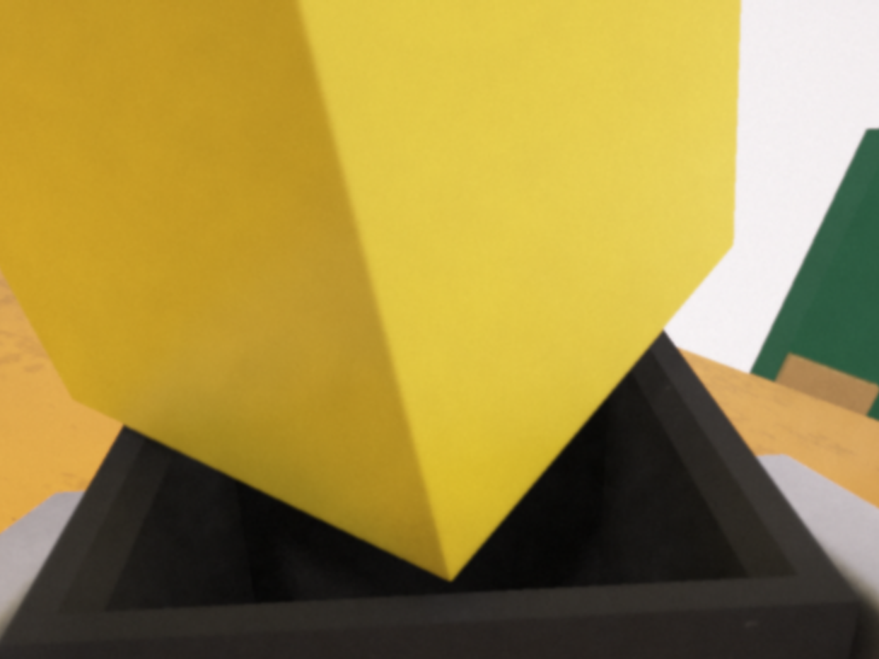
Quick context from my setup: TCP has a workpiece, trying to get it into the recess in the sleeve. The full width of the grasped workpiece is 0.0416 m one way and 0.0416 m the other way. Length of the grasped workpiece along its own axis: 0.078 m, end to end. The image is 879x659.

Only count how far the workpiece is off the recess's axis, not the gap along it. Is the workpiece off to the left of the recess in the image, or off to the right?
It's off to the left.
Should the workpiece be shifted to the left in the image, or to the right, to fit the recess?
It should be shifted to the right.
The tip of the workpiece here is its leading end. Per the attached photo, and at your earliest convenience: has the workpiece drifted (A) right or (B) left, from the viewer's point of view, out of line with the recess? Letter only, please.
B
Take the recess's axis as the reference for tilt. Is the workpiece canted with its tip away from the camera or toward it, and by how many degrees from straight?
Tip away from the camera, 12°
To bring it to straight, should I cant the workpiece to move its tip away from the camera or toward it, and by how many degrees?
Tip toward the camera, 12°
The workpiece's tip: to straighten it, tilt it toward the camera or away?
Toward, by 12°.
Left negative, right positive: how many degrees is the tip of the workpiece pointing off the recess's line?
9°
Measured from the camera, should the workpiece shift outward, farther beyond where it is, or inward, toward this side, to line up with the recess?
Inward
